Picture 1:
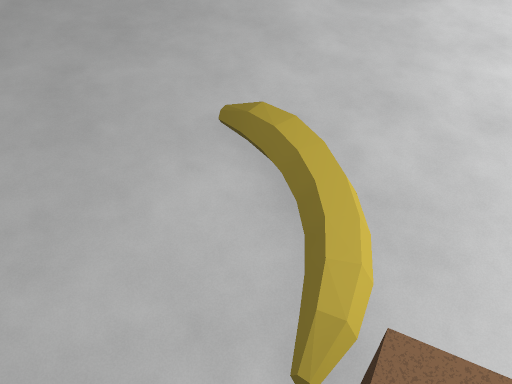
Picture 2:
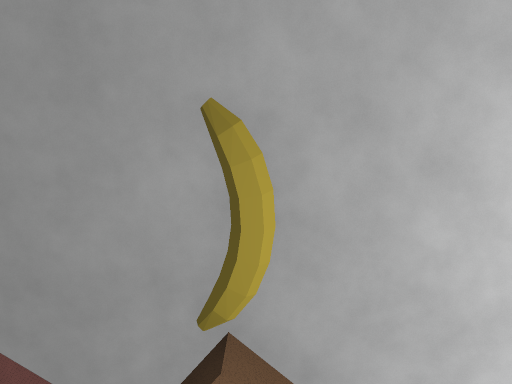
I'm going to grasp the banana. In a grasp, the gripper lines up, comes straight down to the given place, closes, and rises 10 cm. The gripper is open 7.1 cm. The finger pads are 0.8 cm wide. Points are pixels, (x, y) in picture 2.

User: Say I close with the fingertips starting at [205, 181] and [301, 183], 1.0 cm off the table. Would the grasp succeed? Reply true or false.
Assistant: true
